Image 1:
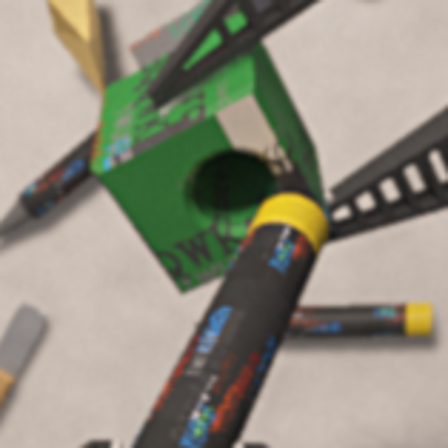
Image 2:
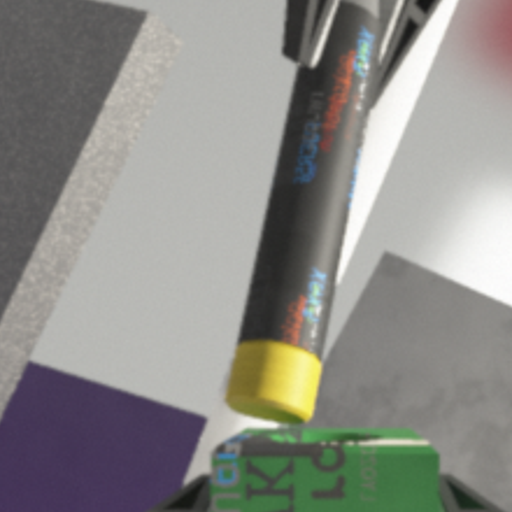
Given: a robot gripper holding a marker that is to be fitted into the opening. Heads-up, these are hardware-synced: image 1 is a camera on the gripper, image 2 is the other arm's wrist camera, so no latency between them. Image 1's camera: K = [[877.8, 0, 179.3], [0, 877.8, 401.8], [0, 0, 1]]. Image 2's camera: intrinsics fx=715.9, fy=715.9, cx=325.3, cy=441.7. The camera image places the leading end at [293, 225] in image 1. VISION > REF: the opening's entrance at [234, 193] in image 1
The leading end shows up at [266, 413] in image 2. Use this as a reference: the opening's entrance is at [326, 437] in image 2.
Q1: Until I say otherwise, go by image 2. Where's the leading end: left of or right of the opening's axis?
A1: left
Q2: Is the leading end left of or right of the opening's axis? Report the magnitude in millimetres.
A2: left, 12.7 mm
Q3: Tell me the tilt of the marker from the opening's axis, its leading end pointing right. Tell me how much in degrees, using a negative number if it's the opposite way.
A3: -11
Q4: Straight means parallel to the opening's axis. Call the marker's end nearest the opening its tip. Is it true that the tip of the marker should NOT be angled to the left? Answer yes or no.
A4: yes
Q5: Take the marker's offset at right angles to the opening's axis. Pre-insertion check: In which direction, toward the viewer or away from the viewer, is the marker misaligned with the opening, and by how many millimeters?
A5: Toward the viewer, 9.2 mm
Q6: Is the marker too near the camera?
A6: Yes
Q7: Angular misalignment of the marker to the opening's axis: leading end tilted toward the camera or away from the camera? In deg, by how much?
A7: toward, 16 degrees
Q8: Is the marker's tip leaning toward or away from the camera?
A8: It's leaning toward the camera.
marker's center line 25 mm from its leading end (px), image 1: [265, 283]
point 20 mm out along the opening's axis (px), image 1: [237, 240]
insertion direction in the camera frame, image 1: [0.01, -0.71, 0.70]
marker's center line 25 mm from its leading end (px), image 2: [289, 300]
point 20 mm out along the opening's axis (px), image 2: [326, 345]
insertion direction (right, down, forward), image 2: [-0.01, 1.00, 0.10]
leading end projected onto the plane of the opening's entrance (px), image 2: [266, 441]
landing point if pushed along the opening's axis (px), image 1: [291, 212]
